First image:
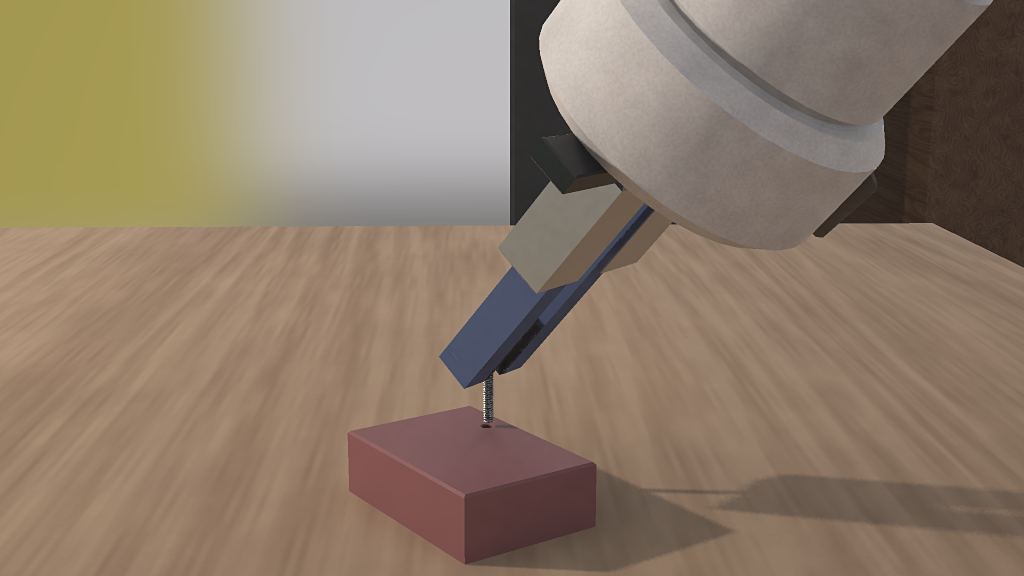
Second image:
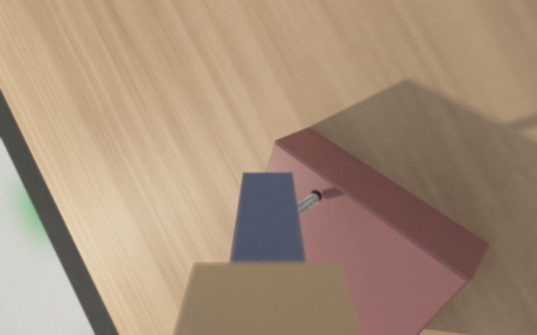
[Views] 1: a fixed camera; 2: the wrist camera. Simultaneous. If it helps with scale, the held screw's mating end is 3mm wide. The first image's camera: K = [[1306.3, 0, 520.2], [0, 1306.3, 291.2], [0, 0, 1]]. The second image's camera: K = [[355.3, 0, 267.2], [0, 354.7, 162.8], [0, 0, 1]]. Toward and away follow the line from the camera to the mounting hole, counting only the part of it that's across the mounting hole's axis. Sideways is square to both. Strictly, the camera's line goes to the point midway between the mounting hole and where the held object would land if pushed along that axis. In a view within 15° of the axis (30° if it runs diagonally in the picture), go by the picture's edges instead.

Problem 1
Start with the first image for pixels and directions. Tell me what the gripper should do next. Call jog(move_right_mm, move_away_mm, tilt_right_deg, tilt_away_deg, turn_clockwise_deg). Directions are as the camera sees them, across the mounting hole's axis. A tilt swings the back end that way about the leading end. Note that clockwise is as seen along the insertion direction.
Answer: jog(-0.4, 0.3, 0, 0, 0)
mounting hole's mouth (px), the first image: (487,425)
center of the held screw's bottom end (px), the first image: (488,421)
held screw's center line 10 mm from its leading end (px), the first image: (488,388)
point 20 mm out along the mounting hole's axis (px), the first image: (486,359)
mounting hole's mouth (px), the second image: (316,195)
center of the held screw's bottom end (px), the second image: (315,198)
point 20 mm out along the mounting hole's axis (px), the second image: (271,225)
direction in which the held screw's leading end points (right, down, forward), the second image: [0.66, -0.30, 0.69]
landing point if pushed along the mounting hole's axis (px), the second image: (318,196)
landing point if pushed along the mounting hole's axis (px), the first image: (488,426)
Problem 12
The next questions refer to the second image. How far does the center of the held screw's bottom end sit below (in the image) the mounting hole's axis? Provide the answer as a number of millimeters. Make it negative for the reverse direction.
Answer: +0.4
